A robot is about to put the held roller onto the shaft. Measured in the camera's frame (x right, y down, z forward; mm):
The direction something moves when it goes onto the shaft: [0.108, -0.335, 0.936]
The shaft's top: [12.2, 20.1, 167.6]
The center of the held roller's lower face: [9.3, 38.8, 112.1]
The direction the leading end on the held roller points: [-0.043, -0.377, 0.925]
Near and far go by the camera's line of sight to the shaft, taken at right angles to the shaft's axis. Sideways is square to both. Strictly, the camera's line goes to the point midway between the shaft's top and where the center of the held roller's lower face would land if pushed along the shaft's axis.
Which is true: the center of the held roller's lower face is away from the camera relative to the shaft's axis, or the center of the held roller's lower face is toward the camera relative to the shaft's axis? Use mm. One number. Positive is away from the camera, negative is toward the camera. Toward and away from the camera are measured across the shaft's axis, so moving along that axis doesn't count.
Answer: -1.1
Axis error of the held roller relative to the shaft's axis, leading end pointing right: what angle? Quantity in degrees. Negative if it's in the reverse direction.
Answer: -9
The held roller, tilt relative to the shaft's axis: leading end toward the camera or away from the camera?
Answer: toward
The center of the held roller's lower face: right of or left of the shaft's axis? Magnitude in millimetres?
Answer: 3.4 mm right
